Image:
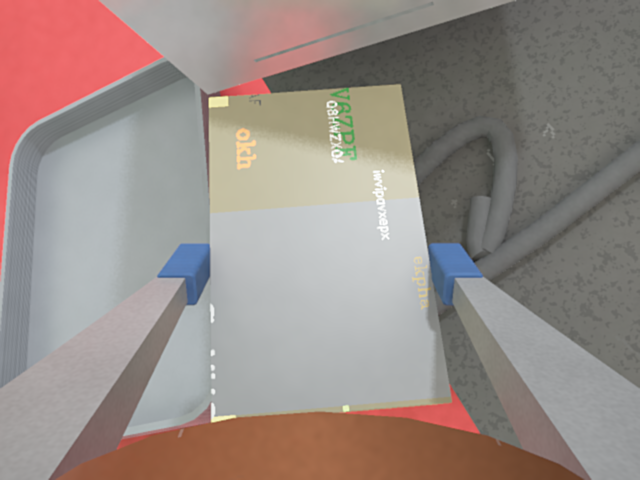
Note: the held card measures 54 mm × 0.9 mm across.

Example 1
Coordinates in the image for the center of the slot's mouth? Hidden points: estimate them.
(337, 34)

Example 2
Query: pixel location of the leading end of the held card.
(305, 91)

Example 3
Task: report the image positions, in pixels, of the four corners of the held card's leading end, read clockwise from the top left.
(213, 96), (395, 84), (395, 86), (214, 98)

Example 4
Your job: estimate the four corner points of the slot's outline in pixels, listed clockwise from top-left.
(256, 59), (429, 2), (430, 6), (258, 61)

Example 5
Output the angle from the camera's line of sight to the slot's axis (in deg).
50°

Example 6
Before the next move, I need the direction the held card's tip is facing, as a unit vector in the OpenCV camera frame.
[-0.08, -0.94, 0.33]

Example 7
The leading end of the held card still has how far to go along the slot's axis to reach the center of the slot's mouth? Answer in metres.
0.016 m

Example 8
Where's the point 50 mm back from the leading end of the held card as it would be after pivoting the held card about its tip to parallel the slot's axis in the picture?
(306, 263)

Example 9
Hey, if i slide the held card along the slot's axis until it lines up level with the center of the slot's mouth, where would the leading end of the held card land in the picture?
(304, 45)

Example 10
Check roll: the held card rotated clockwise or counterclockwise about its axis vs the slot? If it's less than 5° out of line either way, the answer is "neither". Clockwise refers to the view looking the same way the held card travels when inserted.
Clockwise

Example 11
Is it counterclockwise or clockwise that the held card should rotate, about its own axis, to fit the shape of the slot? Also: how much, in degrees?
Counterclockwise, 24°

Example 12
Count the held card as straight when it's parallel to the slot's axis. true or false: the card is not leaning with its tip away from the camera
false

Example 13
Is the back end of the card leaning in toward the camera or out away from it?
toward

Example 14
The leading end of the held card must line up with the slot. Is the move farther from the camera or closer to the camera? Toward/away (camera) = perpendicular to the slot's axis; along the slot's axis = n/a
Closer

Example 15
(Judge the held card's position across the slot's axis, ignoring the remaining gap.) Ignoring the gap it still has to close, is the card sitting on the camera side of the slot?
No

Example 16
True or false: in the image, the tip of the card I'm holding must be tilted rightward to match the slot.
True
